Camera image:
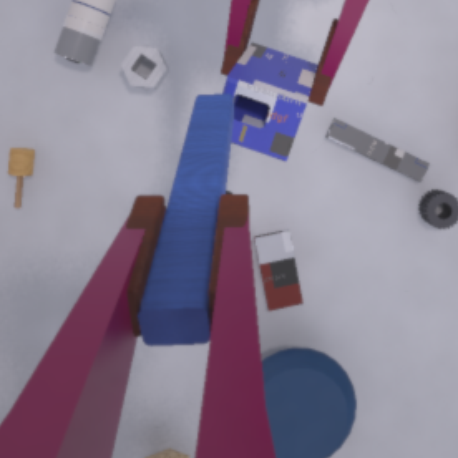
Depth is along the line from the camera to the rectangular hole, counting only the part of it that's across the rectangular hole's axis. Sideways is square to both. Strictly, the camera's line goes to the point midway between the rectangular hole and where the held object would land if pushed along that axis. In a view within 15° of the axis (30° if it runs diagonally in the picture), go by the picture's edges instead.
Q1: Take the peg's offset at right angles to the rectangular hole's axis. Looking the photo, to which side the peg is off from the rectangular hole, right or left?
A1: Left
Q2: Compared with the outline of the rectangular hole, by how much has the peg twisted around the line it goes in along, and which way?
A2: Anticlockwise, 19°.
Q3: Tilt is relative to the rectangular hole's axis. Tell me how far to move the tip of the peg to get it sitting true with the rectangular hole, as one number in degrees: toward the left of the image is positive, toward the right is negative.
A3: -10°
